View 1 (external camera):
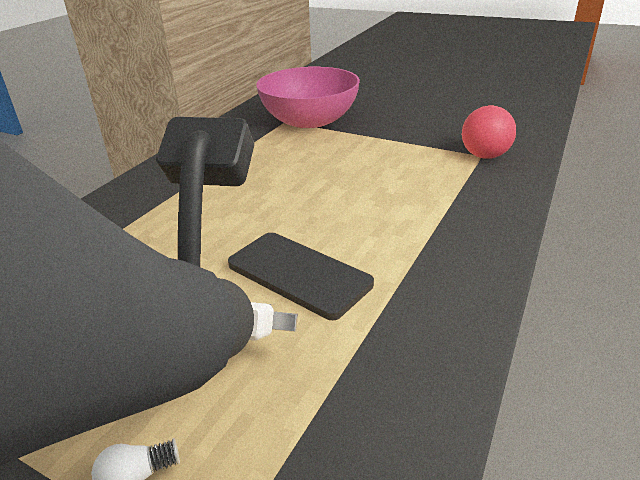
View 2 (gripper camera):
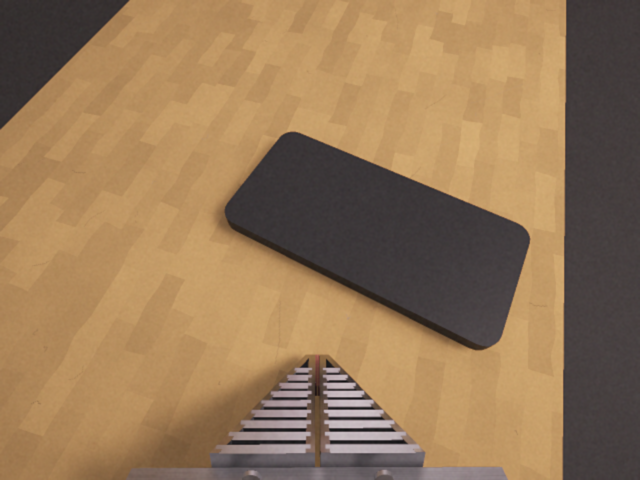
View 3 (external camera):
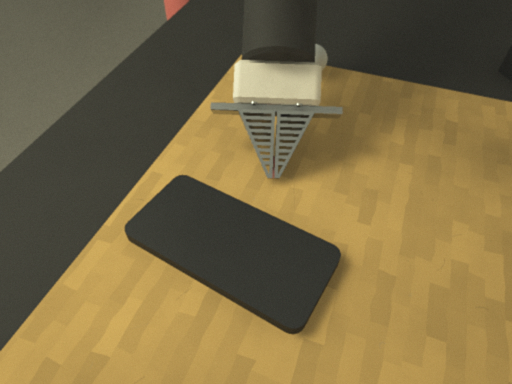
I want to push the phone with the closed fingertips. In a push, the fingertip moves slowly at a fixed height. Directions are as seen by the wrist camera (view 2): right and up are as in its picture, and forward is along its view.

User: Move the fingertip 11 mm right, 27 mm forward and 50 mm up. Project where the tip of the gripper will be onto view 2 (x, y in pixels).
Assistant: (340, 236)

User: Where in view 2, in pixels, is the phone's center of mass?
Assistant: (373, 226)

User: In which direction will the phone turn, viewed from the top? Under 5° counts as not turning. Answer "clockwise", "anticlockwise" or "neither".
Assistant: clockwise

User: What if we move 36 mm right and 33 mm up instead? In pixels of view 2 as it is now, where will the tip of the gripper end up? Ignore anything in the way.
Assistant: (405, 276)
